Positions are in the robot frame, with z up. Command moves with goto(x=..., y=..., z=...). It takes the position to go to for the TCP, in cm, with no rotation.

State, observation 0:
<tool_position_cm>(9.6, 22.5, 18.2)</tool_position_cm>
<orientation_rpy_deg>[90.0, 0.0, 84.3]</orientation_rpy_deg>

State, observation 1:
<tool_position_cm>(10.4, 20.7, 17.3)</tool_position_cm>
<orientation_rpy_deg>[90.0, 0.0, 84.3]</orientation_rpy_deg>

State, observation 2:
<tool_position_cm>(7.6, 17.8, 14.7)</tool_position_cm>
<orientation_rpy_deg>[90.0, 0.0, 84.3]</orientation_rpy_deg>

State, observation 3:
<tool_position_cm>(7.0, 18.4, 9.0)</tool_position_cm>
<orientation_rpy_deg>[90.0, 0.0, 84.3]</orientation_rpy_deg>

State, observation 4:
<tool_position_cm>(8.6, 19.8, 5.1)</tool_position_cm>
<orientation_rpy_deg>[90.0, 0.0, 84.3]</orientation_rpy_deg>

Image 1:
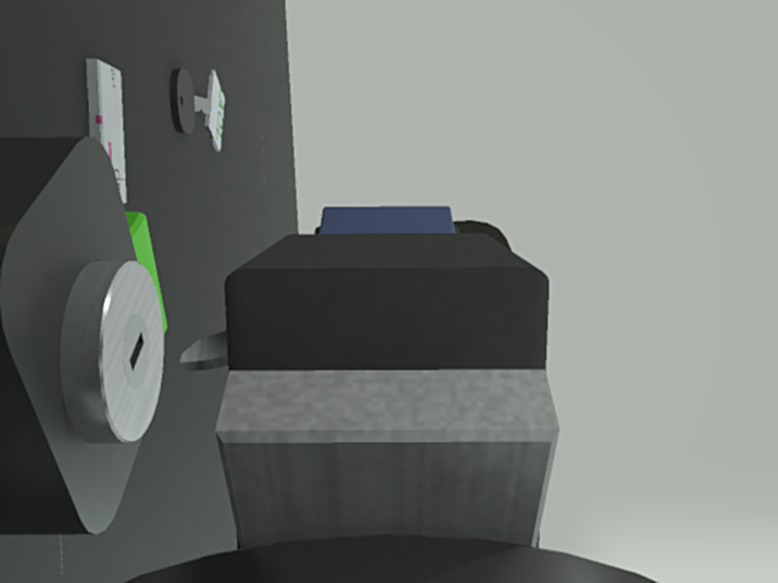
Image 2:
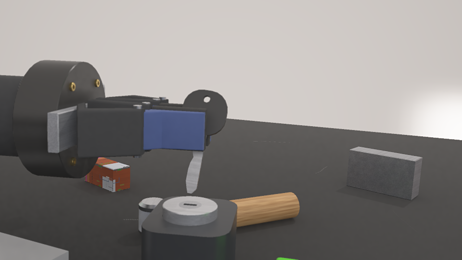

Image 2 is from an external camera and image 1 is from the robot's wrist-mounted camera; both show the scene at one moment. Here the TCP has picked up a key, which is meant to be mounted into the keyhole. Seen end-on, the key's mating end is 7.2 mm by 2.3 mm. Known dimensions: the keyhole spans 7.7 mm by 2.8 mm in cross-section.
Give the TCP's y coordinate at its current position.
19.8 cm
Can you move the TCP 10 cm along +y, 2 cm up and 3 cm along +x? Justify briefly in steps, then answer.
Now at (8.6, 19.8, 5.1)
Move by (3.0, 10.0, 2.0)
x: 8.6 + 3.0 = 11.6
y: 19.8 + 10.0 = 29.8
z: 5.1 + 2.0 = 7.1
Answer: goto(x=11.6, y=29.8, z=7.1)
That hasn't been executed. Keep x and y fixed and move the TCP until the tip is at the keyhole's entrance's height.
goto(x=8.6, y=19.8, z=4.3)
